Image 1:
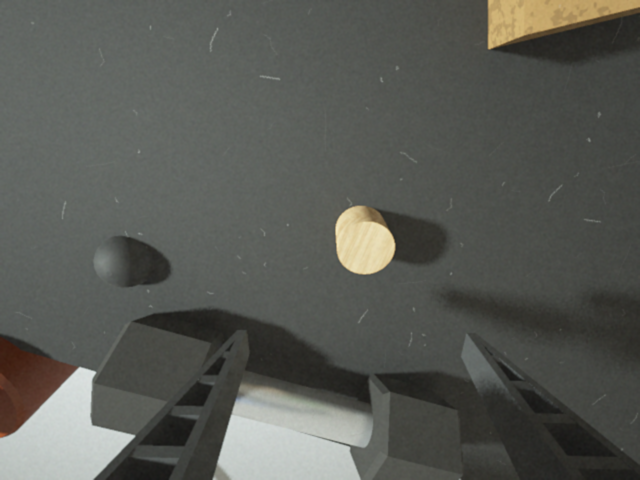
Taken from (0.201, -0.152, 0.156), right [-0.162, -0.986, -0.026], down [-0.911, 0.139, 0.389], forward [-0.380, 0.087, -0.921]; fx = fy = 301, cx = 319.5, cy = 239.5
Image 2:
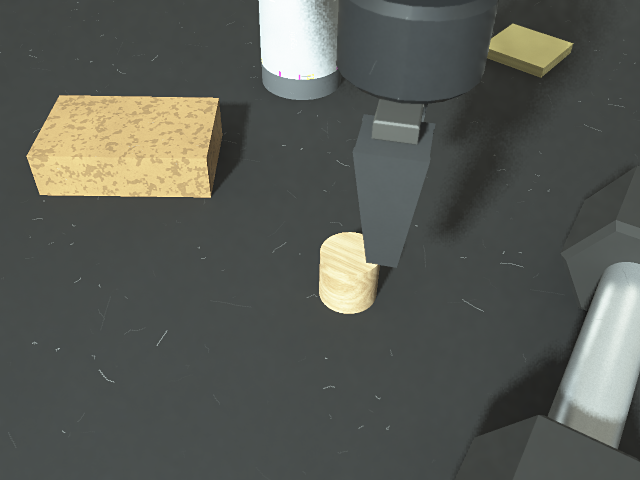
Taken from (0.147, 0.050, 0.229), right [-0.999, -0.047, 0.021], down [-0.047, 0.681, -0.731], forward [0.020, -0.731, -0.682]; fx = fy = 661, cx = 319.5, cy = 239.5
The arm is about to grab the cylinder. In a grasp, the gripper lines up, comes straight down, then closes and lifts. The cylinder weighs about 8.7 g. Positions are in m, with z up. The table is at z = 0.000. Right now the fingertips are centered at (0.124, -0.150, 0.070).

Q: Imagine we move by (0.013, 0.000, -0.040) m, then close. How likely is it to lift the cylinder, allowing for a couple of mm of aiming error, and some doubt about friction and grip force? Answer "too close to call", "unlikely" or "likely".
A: unlikely

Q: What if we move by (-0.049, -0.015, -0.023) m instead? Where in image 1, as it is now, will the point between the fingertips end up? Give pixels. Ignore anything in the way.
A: (393, 386)

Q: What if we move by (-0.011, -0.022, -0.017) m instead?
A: (408, 330)

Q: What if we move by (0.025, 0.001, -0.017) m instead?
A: (341, 259)
